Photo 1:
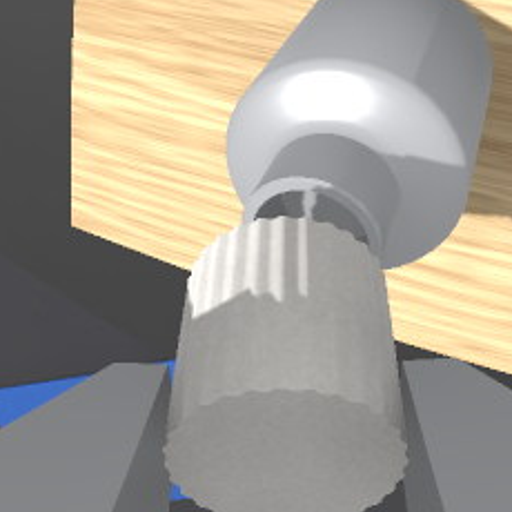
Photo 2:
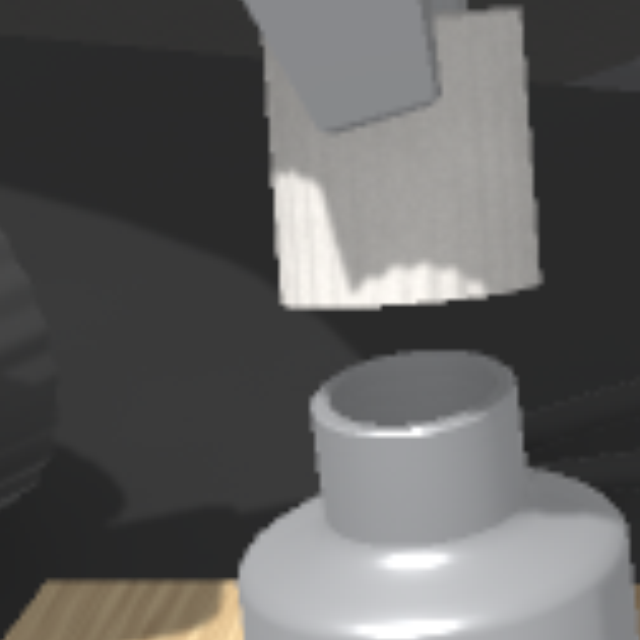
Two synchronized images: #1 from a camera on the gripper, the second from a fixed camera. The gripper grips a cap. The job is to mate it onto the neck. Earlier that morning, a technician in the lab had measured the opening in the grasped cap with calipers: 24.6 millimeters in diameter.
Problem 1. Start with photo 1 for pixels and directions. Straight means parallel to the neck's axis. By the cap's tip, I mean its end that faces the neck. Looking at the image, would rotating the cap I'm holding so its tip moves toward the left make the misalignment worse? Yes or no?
Yes

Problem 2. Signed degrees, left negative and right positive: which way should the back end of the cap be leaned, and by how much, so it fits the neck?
-17°

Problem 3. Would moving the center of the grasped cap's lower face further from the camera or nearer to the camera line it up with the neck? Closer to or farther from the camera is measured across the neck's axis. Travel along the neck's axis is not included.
Nearer
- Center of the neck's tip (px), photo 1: (310, 241)
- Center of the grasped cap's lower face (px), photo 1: (287, 294)
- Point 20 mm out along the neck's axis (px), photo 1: (268, 326)
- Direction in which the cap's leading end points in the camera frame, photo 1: [0.00, -0.44, 0.90]
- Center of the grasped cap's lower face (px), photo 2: (411, 292)
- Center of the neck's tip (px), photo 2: (413, 390)
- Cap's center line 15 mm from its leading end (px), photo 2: (401, 159)
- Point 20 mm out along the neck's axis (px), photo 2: (393, 226)
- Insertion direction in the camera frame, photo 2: [0.08, 0.95, 0.31]
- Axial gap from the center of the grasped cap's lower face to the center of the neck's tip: 12 mm
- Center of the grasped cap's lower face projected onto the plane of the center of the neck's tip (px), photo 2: (422, 389)
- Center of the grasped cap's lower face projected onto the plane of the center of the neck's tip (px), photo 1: (310, 246)
